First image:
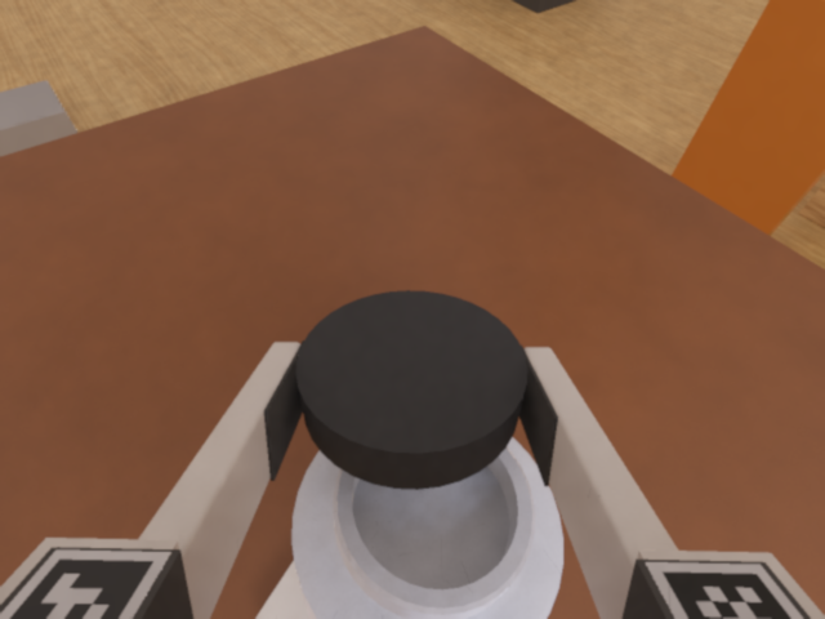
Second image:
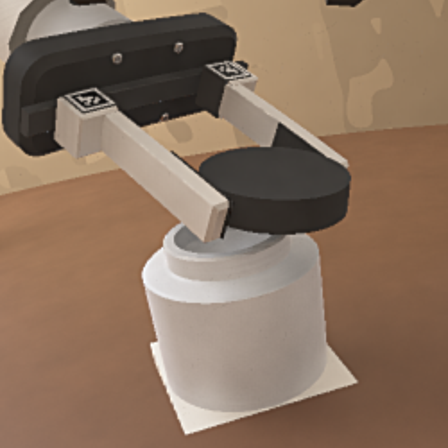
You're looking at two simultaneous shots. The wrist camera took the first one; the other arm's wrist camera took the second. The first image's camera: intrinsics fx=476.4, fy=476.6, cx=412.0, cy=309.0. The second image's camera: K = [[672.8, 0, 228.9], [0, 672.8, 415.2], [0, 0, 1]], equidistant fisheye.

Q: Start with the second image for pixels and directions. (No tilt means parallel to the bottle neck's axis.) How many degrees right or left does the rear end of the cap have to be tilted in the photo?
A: 9° left.

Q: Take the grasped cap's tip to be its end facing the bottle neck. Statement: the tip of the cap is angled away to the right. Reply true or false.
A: false

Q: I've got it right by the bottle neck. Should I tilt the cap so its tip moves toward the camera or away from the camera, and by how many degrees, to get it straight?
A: Tip toward the camera, 3°

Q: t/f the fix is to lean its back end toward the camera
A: false

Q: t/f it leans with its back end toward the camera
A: true

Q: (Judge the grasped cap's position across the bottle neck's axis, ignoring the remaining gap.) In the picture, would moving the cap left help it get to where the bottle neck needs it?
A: Yes

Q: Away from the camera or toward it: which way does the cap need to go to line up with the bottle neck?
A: away

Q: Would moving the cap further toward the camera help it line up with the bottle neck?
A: No
